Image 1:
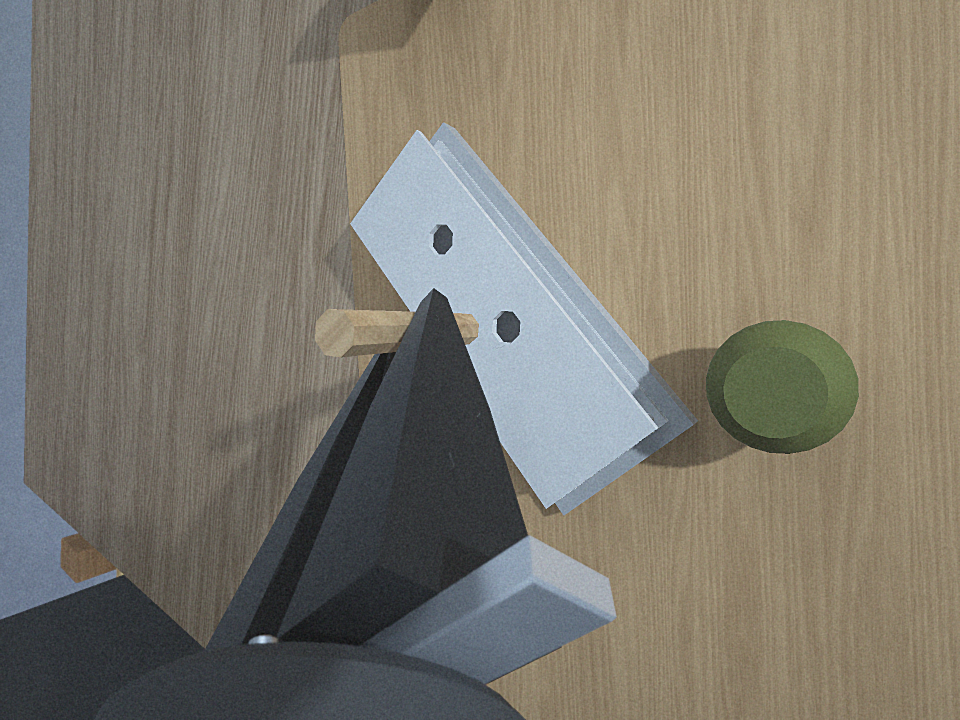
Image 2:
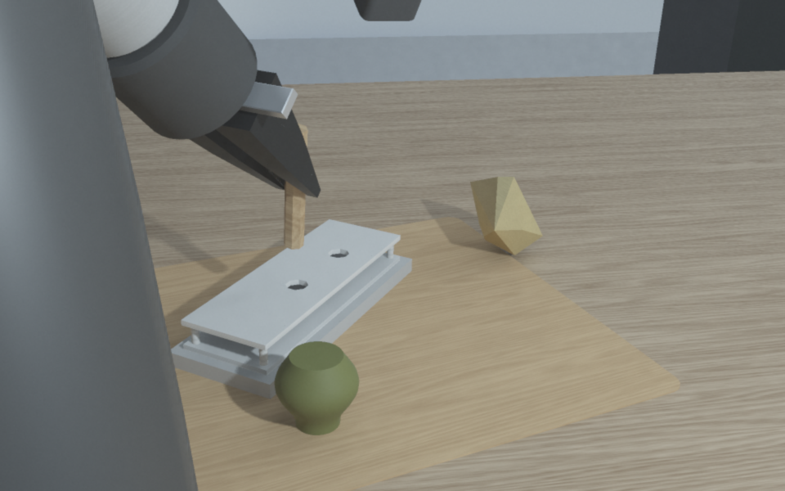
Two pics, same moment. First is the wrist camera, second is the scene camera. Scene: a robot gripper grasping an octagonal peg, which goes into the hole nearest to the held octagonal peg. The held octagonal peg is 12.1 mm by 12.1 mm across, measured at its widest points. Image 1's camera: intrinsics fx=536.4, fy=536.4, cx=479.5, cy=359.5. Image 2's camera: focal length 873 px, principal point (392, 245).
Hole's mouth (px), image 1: (506, 327)
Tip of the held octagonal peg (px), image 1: (464, 328)
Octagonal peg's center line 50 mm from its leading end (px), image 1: (399, 330)
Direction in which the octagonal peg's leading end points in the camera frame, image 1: [0.39, -0.07, 0.92]
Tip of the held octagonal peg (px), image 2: (293, 244)
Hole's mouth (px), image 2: (296, 284)
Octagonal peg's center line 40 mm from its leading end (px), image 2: (295, 190)
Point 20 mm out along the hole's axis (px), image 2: (296, 257)
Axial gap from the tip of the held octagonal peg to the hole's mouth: 27.9 mm
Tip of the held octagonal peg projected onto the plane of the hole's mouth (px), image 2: (294, 282)
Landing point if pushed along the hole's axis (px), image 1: (499, 327)
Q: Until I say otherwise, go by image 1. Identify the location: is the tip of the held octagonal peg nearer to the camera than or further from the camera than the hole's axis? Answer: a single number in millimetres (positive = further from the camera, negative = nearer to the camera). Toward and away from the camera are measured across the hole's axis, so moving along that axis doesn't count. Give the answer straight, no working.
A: 3.2
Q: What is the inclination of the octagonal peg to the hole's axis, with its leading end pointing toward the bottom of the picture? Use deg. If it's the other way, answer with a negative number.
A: 0
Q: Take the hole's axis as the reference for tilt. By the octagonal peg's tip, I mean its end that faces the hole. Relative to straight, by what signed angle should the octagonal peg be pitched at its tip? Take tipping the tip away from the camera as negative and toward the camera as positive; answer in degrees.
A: +10°
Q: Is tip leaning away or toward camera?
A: away
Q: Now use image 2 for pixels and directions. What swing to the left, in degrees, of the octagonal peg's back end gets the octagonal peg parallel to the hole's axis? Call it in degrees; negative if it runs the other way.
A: 3
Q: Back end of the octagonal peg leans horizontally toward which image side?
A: Right
